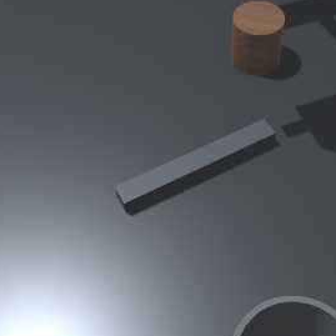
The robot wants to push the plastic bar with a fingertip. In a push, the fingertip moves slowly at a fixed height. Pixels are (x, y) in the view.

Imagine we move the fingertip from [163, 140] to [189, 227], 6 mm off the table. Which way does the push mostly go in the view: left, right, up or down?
down

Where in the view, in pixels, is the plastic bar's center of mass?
[197, 164]

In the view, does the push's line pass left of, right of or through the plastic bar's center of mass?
Left of it

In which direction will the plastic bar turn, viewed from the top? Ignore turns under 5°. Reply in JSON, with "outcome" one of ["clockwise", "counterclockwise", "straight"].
{"outcome": "counterclockwise"}
